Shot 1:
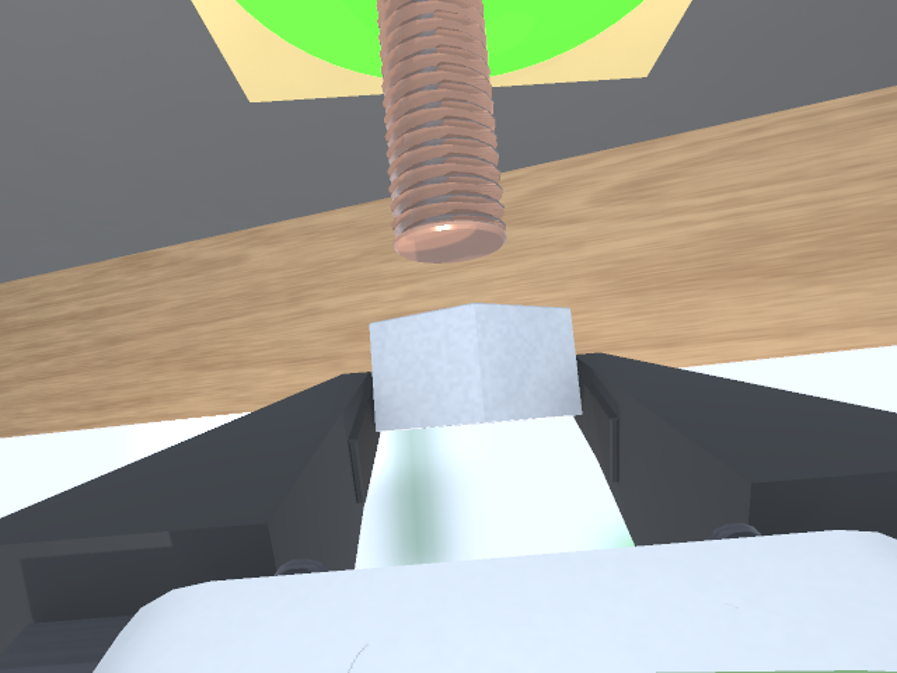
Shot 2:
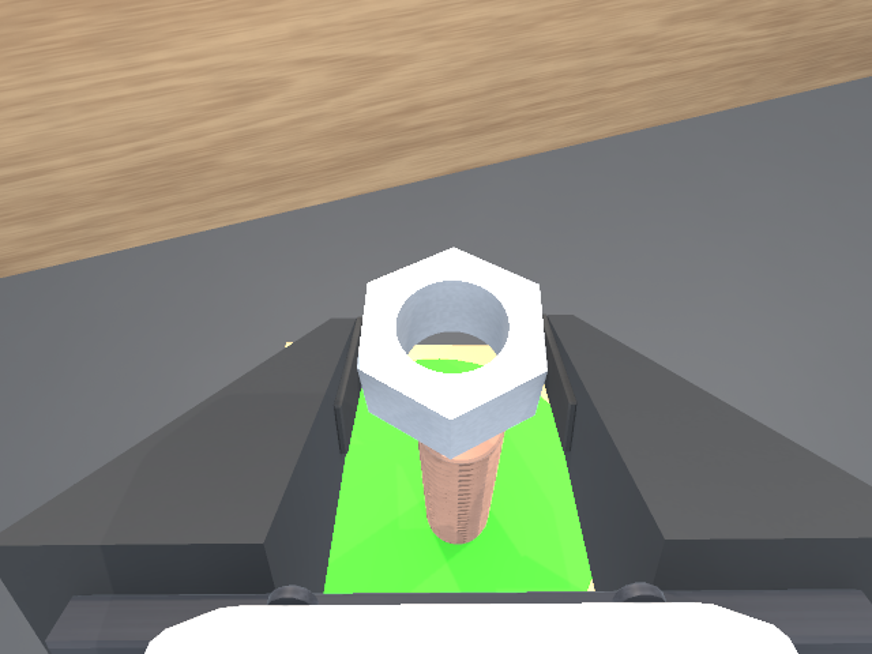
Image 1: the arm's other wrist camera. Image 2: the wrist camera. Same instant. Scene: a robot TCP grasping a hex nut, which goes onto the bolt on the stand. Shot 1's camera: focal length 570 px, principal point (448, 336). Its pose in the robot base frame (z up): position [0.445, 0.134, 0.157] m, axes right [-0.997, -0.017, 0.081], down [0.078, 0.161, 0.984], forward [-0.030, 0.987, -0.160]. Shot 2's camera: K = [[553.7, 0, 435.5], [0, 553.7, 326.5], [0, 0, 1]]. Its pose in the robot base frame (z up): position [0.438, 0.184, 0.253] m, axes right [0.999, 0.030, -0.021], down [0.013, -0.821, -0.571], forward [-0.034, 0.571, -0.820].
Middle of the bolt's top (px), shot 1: (450, 247)
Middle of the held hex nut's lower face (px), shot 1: (467, 325)
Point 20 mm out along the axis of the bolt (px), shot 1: (458, 343)
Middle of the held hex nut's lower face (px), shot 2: (452, 372)
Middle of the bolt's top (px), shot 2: (460, 420)
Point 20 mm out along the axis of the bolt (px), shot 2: (461, 382)
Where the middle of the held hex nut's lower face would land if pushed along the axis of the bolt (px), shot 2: (451, 402)
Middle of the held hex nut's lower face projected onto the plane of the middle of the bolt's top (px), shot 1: (460, 254)

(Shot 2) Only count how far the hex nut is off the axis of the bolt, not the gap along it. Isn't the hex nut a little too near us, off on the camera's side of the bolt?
No

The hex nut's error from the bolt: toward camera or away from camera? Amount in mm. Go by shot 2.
Away from camera, 5.2 mm.

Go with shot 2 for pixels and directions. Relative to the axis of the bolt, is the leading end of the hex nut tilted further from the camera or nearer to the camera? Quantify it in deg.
0°

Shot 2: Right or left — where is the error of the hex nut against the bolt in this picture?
Left

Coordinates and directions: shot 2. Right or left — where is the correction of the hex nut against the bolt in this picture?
Right

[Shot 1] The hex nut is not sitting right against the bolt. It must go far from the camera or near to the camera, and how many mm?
Near to the camera, by 5.3 mm.

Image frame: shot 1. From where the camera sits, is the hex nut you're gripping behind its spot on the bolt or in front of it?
Behind
